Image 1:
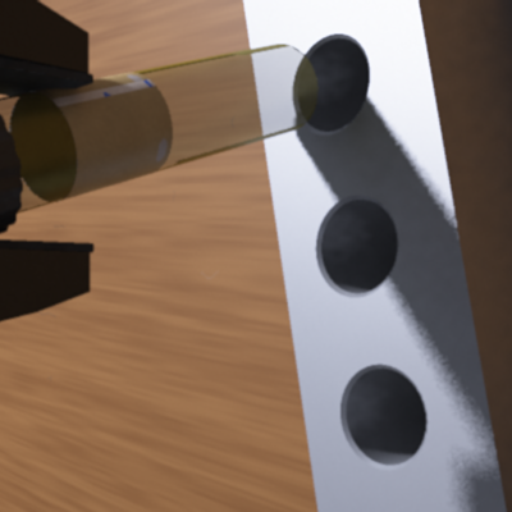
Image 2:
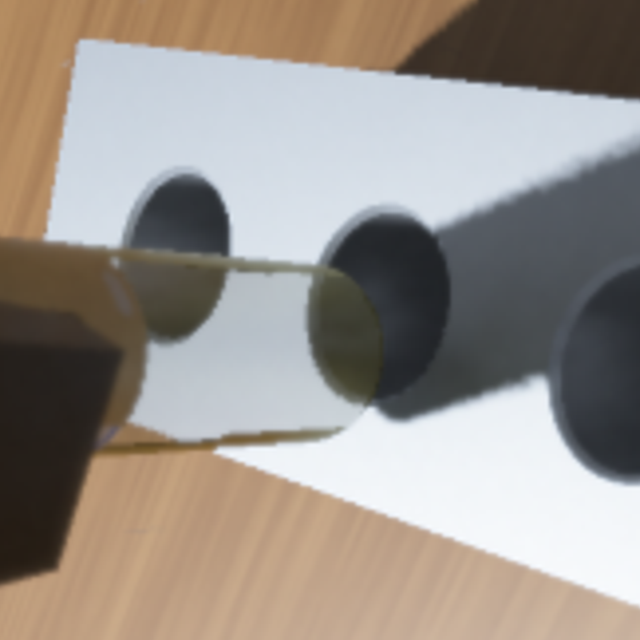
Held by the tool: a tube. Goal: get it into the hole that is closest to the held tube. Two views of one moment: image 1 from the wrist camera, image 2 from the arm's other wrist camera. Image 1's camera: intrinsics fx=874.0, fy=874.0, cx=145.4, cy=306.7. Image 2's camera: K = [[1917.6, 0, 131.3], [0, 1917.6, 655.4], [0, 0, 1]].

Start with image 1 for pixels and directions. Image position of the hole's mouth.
[329, 84]

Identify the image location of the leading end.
[285, 87]

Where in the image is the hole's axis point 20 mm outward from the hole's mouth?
[244, 65]

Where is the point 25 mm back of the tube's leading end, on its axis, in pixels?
[181, 113]

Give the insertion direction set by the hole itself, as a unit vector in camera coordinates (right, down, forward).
[0.79, -0.01, 0.62]

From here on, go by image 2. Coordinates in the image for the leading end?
[310, 354]

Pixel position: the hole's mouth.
[375, 305]

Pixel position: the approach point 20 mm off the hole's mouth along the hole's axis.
[191, 279]

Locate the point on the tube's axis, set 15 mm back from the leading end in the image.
[211, 353]

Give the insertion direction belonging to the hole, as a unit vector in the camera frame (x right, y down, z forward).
[0.79, -0.01, 0.62]

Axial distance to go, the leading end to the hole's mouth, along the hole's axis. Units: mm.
5.7 mm

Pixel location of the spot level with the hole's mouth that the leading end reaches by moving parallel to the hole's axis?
[359, 359]

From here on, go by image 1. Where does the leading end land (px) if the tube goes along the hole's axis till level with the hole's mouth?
[308, 92]

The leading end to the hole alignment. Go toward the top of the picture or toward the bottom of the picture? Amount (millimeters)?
1.9 mm up

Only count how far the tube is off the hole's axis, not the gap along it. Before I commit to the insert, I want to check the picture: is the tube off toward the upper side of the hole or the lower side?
It's off toward the lower side in the picture.

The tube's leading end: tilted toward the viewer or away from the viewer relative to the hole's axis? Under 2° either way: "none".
away

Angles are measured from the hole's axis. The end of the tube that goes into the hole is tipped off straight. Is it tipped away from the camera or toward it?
away

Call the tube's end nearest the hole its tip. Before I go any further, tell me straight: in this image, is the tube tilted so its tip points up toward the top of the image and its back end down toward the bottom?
Yes

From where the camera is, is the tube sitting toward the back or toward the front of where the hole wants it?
back

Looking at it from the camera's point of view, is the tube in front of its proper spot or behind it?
behind

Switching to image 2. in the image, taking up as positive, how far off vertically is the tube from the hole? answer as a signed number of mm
-4.6 mm

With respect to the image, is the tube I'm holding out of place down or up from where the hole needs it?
down

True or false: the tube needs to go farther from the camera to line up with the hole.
False

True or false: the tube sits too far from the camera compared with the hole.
True
